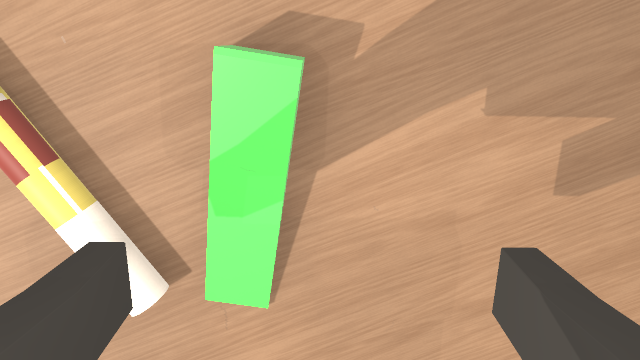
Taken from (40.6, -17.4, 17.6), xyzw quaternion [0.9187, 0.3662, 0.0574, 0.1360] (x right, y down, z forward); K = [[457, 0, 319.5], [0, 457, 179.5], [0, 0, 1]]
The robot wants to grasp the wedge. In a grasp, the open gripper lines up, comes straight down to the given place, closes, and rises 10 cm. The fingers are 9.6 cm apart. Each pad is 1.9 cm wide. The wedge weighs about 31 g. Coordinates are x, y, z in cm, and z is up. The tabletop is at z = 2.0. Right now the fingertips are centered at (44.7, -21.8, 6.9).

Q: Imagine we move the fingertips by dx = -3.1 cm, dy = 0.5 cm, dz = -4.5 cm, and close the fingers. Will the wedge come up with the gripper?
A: Yes.

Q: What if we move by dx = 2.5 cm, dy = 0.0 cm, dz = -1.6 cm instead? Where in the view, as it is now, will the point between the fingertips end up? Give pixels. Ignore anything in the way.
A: (373, 302)

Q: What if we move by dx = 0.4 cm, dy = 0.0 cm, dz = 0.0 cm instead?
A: (323, 287)

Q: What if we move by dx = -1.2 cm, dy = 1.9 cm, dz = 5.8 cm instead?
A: (344, 357)
